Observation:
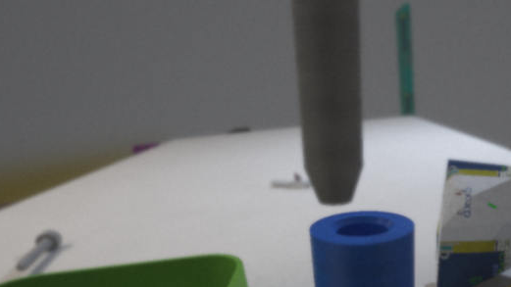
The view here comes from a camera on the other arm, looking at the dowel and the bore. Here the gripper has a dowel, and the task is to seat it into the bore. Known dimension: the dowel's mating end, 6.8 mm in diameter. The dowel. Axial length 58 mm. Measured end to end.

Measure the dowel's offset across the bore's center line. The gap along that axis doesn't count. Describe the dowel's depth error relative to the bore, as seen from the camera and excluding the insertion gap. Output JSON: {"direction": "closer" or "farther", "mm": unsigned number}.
{"direction": "closer", "mm": 5}

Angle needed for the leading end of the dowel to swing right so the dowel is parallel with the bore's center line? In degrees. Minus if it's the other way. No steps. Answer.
+1

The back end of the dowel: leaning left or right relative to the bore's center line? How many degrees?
Right, 1°

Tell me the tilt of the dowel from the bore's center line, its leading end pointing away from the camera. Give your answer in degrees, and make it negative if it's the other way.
+1

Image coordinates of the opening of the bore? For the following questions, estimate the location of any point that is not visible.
(362, 225)

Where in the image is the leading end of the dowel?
(335, 201)

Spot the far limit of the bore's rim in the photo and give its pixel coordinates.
(360, 217)

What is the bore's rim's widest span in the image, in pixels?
53 px

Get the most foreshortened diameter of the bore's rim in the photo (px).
17 px

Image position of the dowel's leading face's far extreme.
(335, 196)

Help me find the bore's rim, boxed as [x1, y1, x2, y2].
[335, 217, 388, 234]

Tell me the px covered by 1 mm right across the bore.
7.5

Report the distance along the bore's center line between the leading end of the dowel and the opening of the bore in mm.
5 mm

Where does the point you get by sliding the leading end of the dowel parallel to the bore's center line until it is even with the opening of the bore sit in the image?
(338, 240)

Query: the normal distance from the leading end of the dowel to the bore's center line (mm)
6 mm
